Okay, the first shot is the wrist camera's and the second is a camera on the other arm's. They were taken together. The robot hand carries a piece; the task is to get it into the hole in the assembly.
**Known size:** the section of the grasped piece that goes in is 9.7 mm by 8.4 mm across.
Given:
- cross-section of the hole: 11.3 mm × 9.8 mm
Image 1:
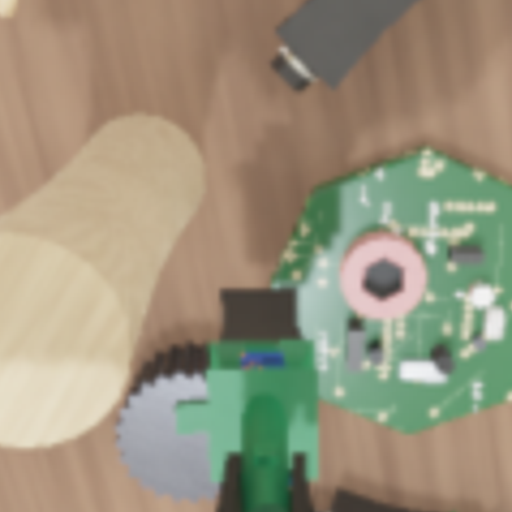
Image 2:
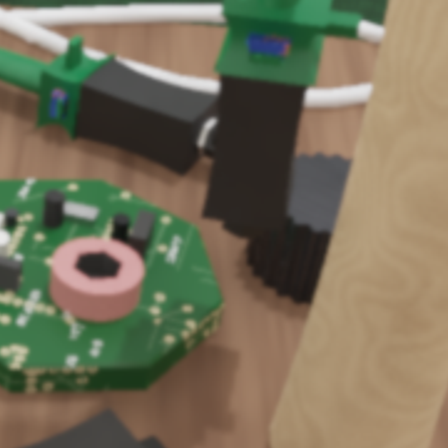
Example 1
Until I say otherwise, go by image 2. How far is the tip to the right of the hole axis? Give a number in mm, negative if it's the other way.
28.1
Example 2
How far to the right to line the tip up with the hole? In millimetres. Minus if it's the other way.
-28.1
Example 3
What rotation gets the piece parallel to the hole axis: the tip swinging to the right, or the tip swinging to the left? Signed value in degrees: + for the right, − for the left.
-3.0
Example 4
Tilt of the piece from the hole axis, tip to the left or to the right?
Right
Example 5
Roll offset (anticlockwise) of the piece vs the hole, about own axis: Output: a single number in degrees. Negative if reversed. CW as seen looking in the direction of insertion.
1.4
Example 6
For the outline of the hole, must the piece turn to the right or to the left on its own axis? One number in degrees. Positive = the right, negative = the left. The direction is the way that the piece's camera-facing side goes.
-1.4
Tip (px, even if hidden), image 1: [259, 316]
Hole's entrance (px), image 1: [383, 279]
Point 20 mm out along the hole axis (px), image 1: [392, 310]
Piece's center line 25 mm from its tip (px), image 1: [261, 364]
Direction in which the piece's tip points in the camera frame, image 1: [-0.05, -0.30, 0.95]
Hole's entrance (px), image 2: [97, 265]
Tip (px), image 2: [244, 226]
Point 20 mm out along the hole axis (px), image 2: [107, 186]
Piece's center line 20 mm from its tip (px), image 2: [257, 140]
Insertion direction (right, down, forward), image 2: [-0.06, 0.77, 0.64]
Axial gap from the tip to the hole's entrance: 14.9 mm
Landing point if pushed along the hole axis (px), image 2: [231, 284]
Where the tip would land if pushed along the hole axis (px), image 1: [262, 293]
